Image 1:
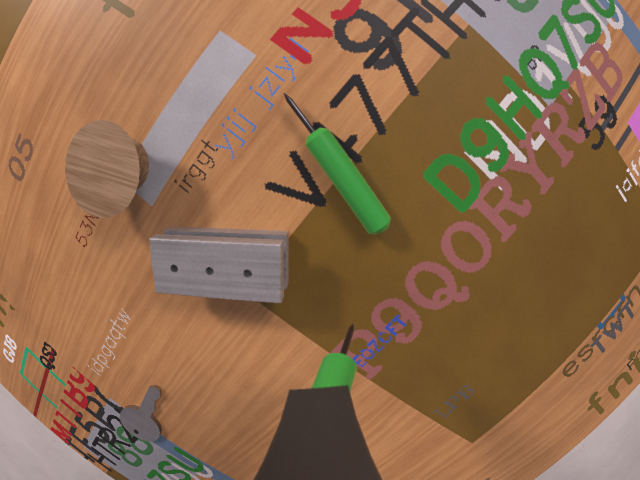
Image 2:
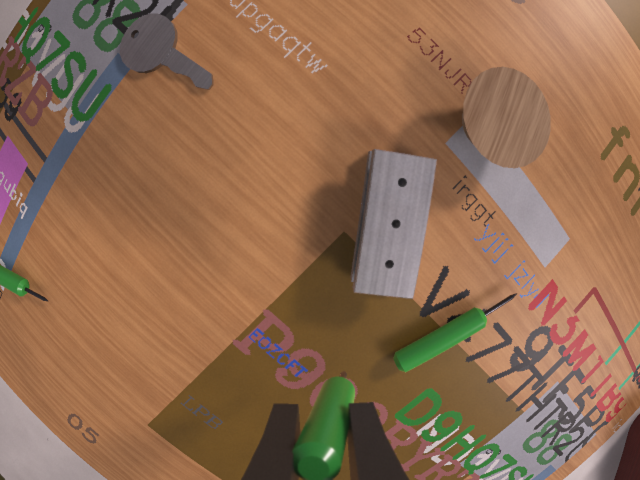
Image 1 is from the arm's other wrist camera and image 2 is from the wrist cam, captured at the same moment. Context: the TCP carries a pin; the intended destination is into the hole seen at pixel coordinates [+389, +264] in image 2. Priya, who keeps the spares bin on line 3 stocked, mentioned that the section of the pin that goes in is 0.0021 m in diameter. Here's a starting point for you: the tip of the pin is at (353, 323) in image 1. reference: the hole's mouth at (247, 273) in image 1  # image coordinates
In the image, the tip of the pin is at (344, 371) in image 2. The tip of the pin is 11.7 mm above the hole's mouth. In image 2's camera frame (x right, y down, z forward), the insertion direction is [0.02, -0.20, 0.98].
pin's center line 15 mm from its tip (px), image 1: (342, 354)
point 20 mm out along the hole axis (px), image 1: (231, 297)
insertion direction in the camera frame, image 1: [0.05, -0.27, 0.96]
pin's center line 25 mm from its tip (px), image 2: (335, 399)
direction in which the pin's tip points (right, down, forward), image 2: [0.16, 0.04, 0.99]
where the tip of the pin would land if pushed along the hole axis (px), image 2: (343, 354)
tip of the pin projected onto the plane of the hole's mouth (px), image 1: (351, 307)
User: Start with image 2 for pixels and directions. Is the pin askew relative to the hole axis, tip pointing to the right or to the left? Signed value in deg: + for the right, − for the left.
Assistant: 4
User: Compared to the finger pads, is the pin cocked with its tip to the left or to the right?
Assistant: right
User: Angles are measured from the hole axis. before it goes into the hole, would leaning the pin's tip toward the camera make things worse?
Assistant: no
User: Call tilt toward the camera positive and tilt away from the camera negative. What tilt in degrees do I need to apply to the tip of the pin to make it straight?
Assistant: +15°
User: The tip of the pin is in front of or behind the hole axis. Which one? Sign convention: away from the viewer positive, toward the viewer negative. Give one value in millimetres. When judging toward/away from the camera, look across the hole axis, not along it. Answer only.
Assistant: 29.6
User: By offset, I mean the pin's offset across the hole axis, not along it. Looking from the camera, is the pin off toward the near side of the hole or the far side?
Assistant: Far side
